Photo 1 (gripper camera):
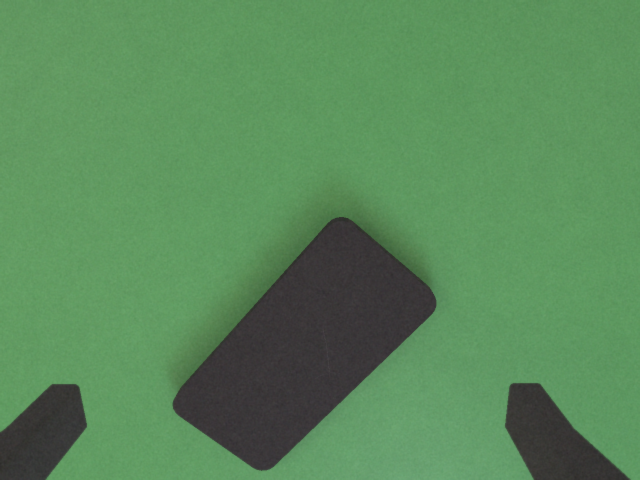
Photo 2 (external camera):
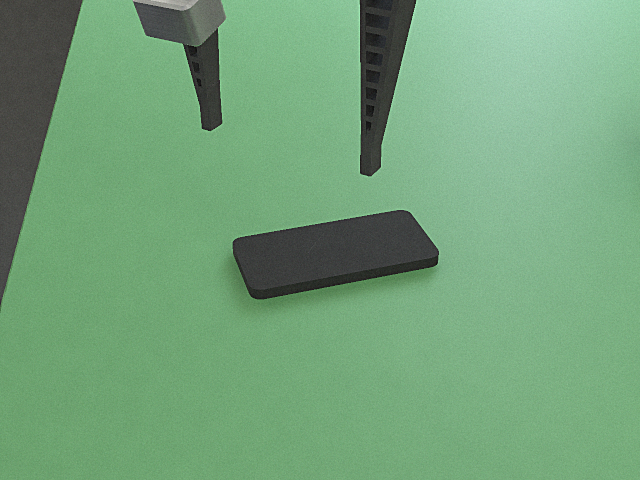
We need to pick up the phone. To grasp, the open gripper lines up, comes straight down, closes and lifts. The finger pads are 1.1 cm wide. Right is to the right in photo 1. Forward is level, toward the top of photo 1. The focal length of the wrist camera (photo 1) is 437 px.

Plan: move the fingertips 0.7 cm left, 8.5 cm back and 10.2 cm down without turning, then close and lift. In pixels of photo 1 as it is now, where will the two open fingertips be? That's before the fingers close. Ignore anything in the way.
(199, 417) and (401, 417)

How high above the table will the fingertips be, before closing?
0.5 cm

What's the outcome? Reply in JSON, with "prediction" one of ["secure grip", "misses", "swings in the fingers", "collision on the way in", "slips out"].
{"prediction": "collision on the way in"}

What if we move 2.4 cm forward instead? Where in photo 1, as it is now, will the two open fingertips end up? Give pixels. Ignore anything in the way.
(69, 320) and (518, 317)
